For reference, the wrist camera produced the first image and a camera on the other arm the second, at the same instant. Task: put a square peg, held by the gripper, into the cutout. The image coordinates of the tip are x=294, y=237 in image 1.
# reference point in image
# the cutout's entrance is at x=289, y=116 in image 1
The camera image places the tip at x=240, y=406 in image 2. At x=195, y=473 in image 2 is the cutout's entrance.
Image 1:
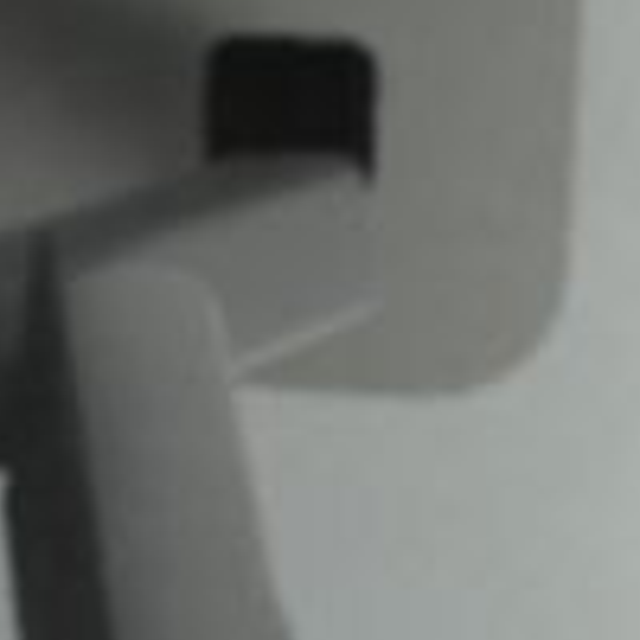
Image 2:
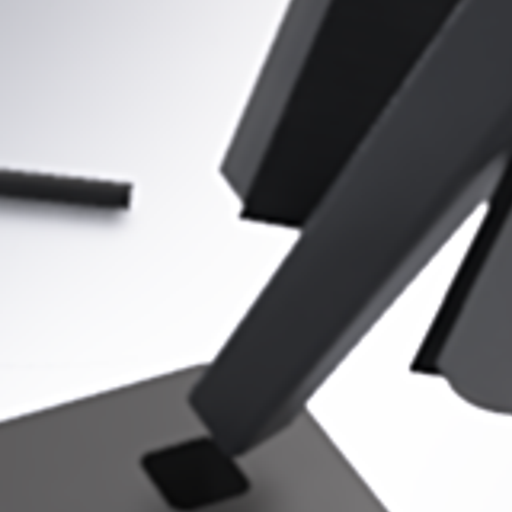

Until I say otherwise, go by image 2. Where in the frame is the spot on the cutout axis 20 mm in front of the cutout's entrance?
x=214, y=330
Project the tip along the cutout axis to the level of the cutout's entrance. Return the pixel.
x=232, y=460
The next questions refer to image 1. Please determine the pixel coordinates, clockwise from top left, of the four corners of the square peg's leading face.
x=209, y=159, x=357, y=150, x=382, y=317, x=233, y=321
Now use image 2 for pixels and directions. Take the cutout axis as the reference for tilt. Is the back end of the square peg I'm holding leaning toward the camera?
Yes.
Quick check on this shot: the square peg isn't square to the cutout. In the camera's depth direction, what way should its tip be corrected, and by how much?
Toward the camera, 27°
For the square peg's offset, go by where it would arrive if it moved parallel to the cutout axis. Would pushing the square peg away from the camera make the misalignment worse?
Yes
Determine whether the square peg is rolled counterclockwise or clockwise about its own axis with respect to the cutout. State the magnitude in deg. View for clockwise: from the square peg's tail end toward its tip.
Counterclockwise, 13°
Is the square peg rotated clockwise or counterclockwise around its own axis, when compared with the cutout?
Counterclockwise
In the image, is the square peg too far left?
No
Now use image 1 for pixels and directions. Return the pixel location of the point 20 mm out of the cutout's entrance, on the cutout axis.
x=301, y=226
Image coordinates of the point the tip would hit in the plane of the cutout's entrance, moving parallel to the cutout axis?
x=290, y=193
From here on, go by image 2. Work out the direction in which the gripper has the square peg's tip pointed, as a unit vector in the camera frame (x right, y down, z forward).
[-0.09, 0.23, 0.97]
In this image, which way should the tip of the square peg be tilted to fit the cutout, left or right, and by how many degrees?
Right, 11 degrees
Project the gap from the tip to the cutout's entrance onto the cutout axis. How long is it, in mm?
7.9 mm
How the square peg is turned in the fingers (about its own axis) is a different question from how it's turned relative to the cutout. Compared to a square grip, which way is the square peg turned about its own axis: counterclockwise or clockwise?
Counterclockwise
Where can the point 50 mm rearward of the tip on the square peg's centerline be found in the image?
x=395, y=210
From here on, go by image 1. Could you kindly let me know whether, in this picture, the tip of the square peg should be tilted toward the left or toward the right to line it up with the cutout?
The tip should be tilted toward the left.
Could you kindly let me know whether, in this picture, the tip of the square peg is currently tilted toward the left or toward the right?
The tip is tilted toward the right.
